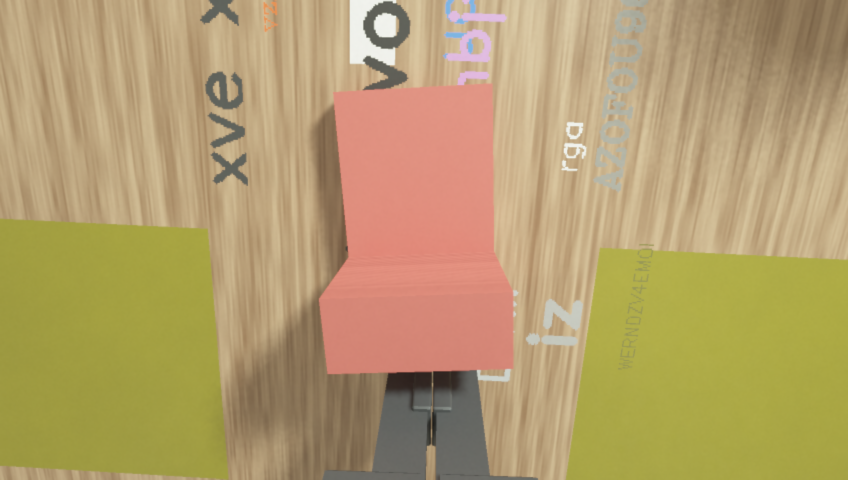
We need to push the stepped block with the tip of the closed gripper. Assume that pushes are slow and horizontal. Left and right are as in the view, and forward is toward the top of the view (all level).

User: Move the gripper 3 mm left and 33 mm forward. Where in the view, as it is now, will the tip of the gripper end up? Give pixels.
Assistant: [424, 271]

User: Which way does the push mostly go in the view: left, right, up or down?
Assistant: up

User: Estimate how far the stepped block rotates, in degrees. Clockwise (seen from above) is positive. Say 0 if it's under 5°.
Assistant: 0

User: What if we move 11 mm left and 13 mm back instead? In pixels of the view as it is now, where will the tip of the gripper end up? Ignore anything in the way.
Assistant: [401, 391]
